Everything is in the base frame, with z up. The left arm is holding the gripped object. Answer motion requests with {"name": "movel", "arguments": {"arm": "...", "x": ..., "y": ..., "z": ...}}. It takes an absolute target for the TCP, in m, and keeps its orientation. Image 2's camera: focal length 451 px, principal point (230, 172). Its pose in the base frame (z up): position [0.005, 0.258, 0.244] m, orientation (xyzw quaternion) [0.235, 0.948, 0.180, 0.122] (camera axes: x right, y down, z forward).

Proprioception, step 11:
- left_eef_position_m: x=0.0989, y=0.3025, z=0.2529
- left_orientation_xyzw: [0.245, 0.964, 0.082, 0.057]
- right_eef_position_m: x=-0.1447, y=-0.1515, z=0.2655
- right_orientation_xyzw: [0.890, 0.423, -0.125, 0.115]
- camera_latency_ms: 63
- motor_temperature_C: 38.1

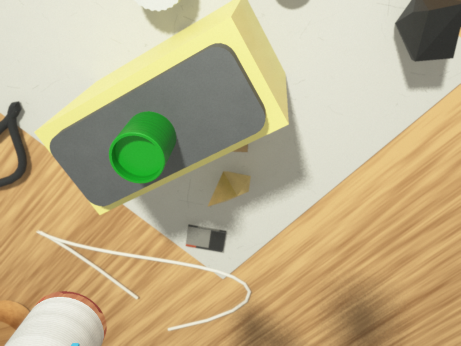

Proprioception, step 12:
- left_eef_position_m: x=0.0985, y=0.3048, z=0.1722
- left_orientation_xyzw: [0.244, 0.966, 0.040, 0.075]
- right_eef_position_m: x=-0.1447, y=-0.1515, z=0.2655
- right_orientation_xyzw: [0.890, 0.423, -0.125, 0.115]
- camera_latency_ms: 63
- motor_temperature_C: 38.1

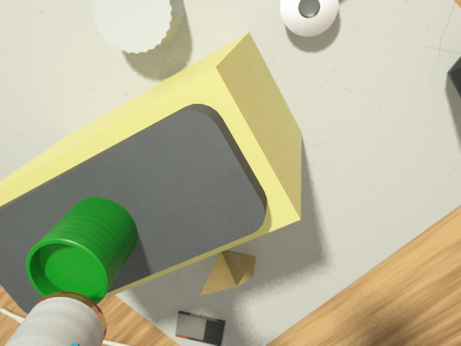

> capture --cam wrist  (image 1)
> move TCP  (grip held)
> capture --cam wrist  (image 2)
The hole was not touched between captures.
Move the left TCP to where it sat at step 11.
{"name": "movel", "arguments": {"arm": "left", "x": 0.0989, "y": 0.3025, "z": 0.2529}}

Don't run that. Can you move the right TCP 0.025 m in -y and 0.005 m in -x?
{"name": "movel", "arguments": {"arm": "right", "x": -0.1497, "y": -0.1765, "z": 0.2655}}
